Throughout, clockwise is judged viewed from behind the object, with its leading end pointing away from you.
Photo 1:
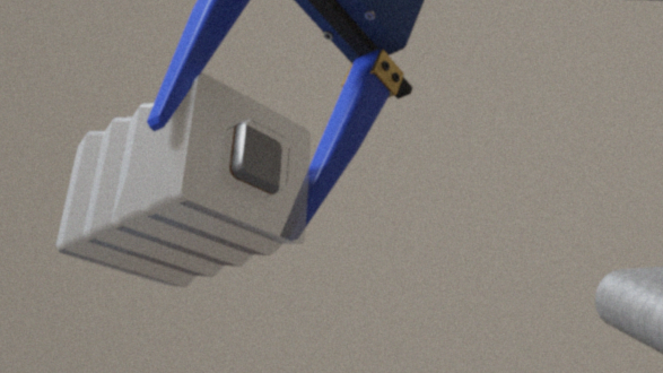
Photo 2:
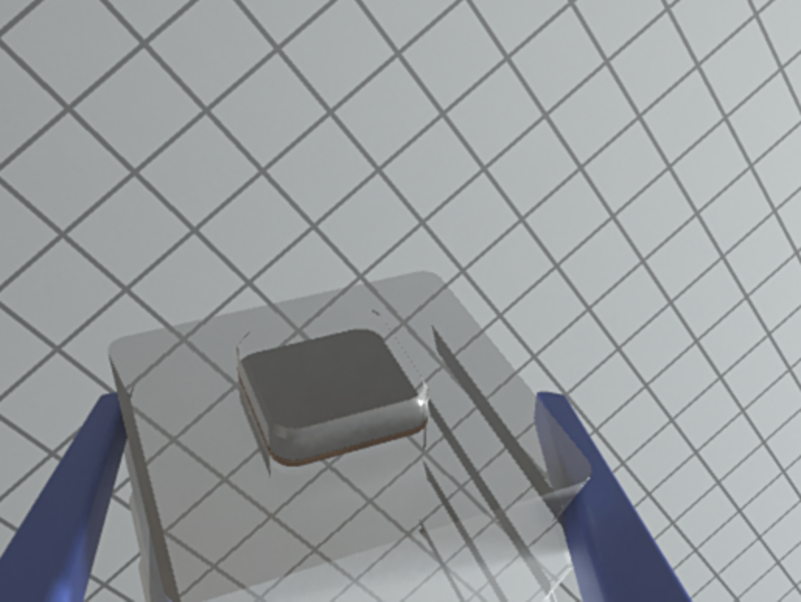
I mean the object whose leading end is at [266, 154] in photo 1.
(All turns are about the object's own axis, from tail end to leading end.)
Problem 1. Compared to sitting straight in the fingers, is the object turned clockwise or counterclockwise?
Clockwise

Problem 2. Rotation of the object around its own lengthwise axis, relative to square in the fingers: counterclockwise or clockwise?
Clockwise

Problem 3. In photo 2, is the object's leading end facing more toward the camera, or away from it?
Toward
